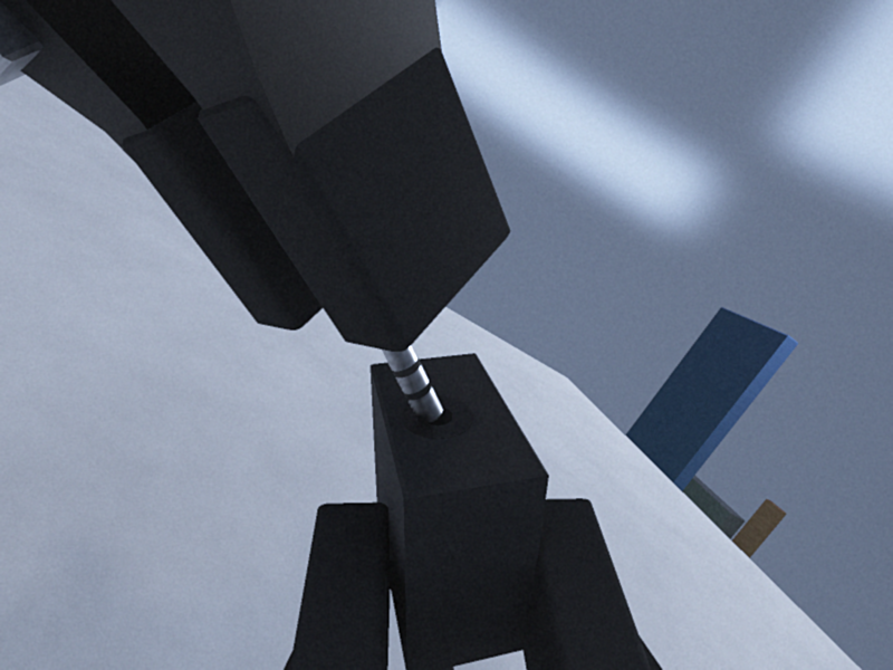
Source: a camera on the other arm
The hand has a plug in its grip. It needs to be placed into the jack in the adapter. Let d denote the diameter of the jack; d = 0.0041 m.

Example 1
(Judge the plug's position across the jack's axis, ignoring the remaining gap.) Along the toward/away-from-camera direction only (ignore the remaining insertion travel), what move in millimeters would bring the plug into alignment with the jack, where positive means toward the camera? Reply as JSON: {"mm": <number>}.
{"mm": -0.9}
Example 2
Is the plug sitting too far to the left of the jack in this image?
Yes
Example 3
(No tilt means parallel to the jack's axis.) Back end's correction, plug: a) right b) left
a
